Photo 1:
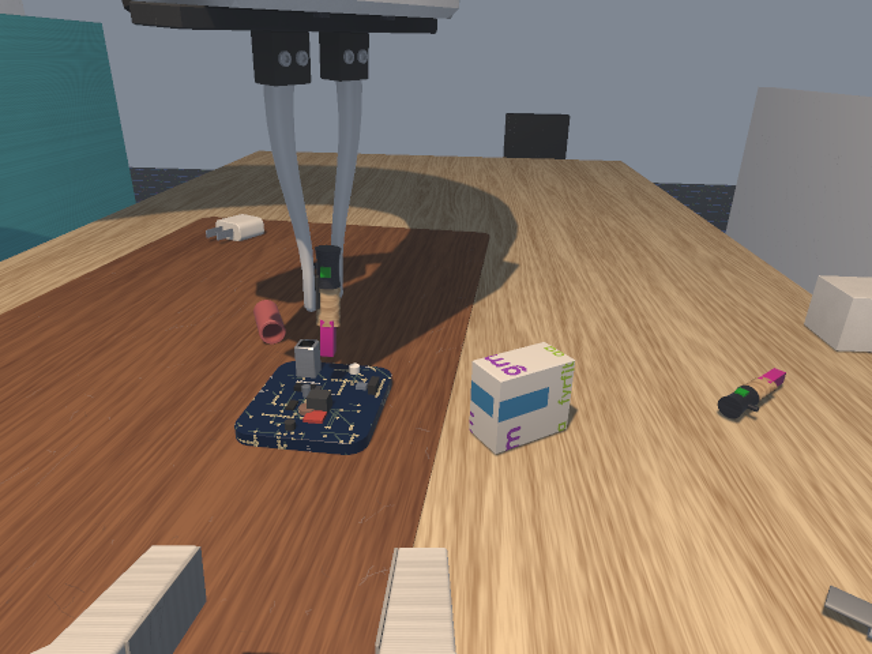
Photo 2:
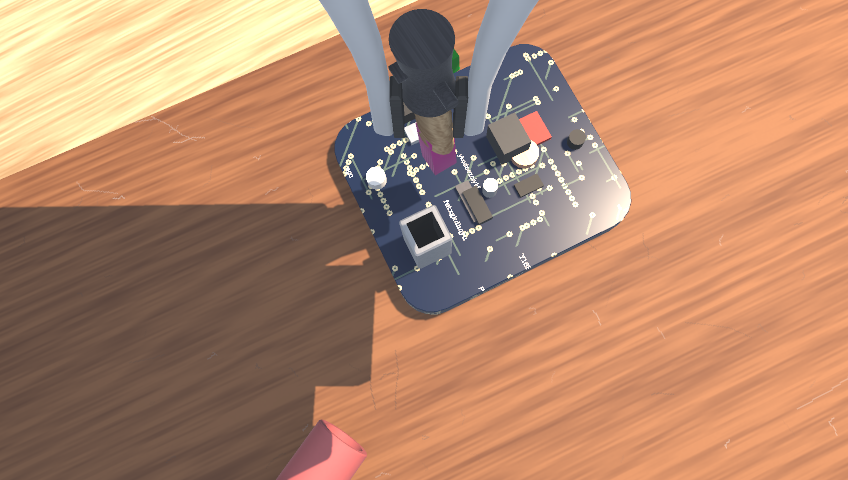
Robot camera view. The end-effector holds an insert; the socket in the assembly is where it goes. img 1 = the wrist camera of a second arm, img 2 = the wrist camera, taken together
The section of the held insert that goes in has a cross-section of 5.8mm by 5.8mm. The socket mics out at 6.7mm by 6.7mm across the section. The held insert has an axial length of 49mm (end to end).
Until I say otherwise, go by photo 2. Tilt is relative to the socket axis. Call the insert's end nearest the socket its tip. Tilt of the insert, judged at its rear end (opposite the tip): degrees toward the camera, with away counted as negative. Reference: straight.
-2°
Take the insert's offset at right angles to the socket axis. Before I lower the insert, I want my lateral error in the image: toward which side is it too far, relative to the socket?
The right.
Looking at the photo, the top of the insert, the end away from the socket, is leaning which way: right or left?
left
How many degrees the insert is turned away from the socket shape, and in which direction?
5° counterclockwise
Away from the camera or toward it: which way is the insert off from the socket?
away
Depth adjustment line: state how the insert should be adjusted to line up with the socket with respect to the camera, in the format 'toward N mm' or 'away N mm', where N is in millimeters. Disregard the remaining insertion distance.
toward 16.4 mm
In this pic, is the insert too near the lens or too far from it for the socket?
Too far
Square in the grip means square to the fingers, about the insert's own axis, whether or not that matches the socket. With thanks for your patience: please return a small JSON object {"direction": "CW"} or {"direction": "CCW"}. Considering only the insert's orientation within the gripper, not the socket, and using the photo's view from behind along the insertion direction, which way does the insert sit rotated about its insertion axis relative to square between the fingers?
{"direction": "CCW"}
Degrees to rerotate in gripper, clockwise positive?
+31°
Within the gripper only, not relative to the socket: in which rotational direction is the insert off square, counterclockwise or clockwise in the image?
Counterclockwise
